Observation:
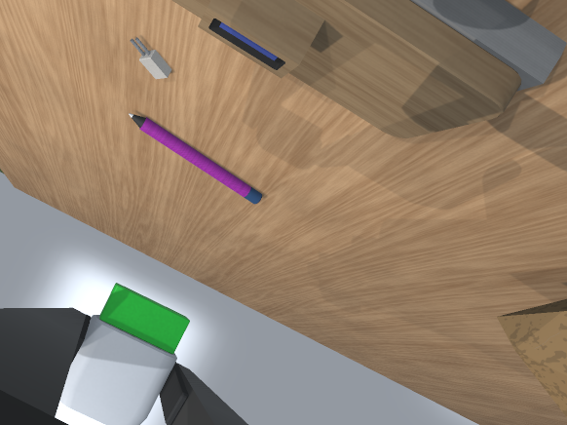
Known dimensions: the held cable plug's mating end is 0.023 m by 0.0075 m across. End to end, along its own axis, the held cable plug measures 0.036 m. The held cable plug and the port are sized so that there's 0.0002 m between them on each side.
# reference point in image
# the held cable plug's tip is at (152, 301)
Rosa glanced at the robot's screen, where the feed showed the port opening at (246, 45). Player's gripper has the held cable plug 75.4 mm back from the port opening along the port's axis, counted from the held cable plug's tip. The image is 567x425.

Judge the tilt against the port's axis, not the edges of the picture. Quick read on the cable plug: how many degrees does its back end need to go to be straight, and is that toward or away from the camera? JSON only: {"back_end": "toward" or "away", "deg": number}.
{"back_end": "away", "deg": 3}
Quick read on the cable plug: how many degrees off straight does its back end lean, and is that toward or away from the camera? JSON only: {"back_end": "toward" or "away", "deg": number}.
{"back_end": "toward", "deg": 3}
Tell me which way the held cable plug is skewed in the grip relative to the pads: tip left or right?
left
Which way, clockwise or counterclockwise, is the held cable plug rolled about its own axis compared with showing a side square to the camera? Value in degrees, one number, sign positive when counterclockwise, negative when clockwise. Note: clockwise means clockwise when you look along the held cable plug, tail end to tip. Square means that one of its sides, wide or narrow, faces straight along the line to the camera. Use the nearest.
-8
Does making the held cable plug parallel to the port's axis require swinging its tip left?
no
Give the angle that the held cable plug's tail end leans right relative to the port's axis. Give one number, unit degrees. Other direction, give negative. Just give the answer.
3
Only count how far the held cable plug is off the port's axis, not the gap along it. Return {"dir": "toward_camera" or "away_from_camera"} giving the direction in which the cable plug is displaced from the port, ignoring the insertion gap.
{"dir": "toward_camera"}
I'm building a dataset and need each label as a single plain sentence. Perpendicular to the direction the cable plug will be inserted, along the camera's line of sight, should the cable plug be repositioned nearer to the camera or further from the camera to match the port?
It should be repositioned further from the camera.
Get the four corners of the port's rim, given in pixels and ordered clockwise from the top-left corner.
(214, 17), (286, 62), (276, 70), (208, 28)
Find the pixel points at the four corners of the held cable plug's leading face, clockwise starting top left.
(115, 282), (186, 316), (190, 320), (116, 284)
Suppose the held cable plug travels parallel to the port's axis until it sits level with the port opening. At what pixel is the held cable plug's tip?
(292, 51)
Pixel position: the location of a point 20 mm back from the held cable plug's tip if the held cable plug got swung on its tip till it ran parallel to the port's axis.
(118, 361)
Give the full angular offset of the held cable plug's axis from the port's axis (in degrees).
4
